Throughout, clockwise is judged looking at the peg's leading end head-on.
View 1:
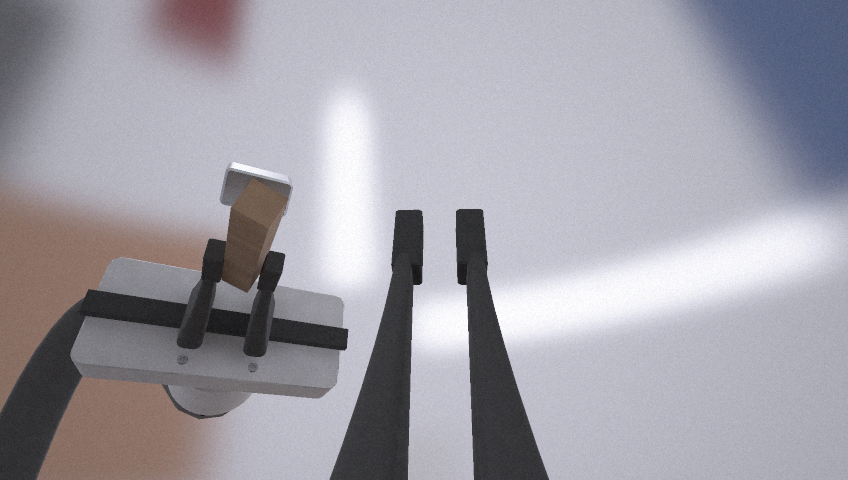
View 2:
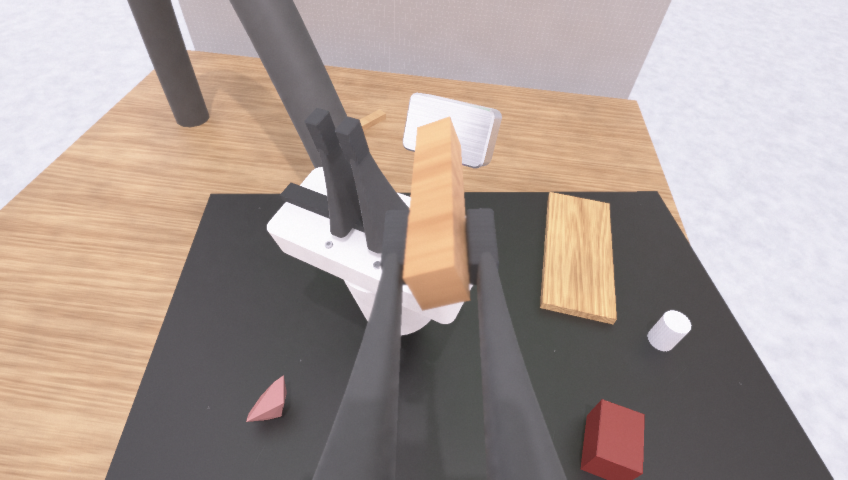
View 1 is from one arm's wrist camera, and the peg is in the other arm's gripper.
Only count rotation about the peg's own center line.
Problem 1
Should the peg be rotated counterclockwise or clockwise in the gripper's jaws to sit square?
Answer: Counterclockwise
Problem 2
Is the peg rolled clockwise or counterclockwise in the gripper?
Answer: Clockwise
